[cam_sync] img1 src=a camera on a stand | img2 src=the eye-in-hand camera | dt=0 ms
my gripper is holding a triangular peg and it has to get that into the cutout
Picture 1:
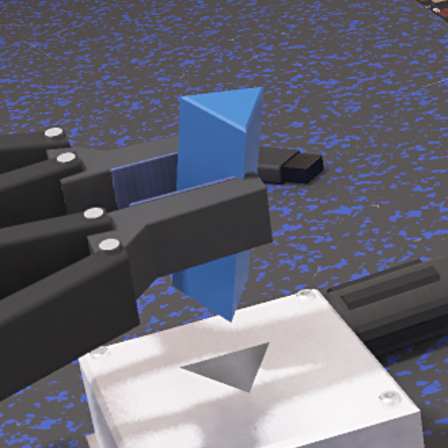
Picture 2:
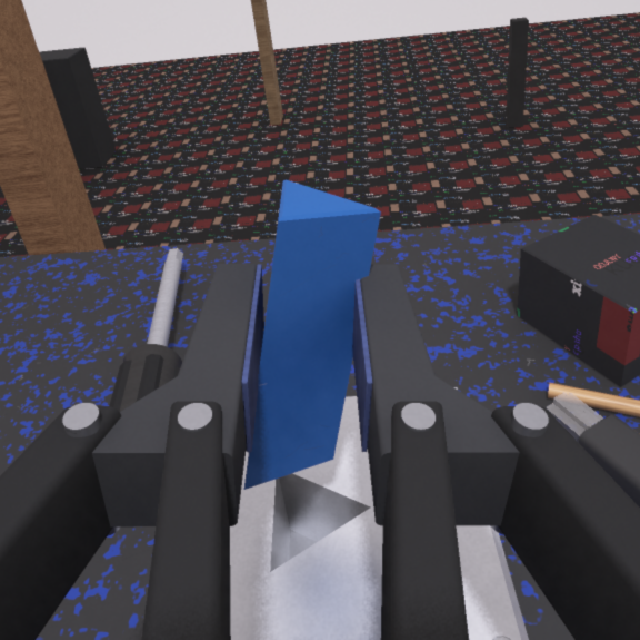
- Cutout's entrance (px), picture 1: (232, 366)
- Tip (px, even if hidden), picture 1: (217, 295)
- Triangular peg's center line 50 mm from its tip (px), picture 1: (228, 134)
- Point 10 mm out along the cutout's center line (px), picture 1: (226, 334)
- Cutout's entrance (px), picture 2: (305, 512)
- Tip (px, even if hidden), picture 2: (276, 455)
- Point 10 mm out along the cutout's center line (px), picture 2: (300, 484)
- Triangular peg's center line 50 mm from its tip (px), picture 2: (308, 244)
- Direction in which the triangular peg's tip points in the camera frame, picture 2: [-0.14, 0.92, 0.35]
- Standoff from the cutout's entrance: 19.7 mm
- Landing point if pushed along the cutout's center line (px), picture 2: (289, 513)
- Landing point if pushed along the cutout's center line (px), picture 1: (228, 360)

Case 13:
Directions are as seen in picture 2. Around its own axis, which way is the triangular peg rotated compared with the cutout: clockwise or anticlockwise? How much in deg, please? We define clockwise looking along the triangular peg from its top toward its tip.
Anticlockwise, 0.2°

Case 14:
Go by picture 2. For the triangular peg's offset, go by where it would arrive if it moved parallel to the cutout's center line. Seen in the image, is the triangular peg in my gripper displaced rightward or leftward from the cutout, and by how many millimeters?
Leftward, 3.8 mm

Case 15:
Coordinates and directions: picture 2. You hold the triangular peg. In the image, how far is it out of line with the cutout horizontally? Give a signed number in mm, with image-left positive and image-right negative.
+3.8 mm

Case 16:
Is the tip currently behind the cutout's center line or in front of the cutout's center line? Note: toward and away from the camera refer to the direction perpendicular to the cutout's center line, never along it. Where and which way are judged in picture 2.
Behind

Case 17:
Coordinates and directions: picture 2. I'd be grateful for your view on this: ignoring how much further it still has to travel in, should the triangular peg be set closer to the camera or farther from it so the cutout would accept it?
closer

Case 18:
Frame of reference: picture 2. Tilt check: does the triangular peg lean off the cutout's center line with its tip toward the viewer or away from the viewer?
Toward

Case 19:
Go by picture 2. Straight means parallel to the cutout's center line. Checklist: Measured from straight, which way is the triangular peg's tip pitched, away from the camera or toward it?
The tip is pitched 5.0° toward the camera.

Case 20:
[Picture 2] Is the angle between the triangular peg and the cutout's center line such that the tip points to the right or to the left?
Left

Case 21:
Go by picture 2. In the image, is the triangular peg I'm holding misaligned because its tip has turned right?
No
